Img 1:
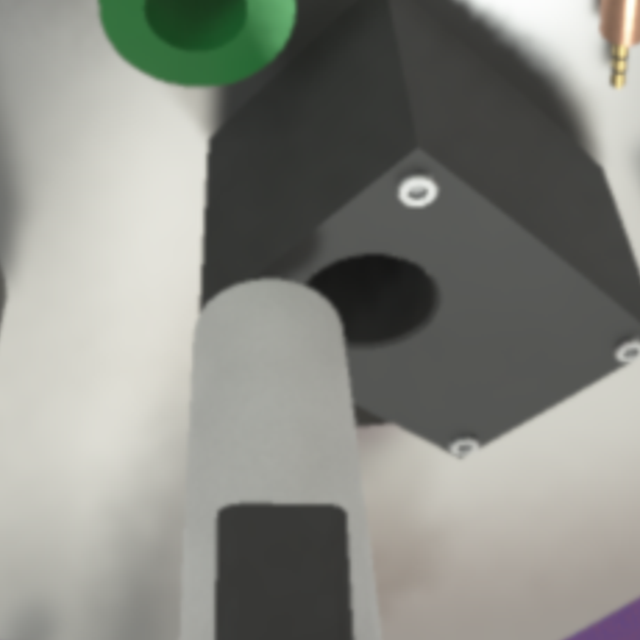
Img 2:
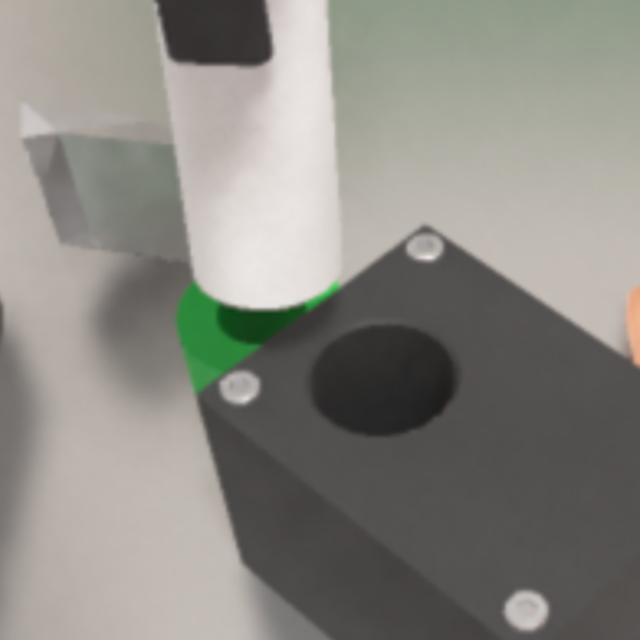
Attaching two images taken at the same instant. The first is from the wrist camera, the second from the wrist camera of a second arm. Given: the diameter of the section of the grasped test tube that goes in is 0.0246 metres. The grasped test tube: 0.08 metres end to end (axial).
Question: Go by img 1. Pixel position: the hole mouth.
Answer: [368, 304]

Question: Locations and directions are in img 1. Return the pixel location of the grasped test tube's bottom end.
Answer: [267, 336]

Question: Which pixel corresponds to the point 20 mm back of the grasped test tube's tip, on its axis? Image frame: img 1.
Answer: [271, 421]

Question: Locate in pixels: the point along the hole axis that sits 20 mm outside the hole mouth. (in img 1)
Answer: [377, 392]

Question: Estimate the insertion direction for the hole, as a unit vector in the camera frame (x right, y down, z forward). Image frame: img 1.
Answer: [0.00, -0.77, 0.63]

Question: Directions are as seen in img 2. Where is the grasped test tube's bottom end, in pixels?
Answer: [269, 269]

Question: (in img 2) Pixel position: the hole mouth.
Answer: [383, 375]

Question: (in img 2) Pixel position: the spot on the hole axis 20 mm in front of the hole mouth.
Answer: [374, 296]

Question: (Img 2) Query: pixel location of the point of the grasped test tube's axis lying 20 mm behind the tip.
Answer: [258, 165]

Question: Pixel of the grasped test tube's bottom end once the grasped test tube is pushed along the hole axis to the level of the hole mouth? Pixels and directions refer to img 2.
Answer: [280, 330]

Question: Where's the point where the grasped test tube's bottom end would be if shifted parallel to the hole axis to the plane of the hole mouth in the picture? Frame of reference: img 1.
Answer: [266, 268]

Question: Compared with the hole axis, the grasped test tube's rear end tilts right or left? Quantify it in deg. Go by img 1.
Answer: 2° right

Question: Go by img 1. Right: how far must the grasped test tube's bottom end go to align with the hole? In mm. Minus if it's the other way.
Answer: 18

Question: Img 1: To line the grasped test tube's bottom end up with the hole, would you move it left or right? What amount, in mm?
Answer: 18 mm right

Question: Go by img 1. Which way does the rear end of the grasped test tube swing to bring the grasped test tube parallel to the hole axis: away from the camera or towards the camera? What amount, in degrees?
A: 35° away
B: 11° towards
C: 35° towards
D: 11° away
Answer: D

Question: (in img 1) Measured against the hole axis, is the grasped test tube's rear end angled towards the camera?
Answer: yes

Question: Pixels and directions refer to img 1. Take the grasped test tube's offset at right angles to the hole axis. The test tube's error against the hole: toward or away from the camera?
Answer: Toward

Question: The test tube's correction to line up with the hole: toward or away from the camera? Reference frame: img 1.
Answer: Away

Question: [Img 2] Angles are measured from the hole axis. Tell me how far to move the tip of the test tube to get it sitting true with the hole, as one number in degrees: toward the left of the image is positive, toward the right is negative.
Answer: -3°

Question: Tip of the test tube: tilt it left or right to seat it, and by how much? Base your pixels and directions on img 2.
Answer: Right by 3°

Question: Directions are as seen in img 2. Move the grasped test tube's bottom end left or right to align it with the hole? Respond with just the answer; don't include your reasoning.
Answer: right

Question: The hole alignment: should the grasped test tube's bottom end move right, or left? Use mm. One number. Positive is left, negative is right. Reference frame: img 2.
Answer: -16
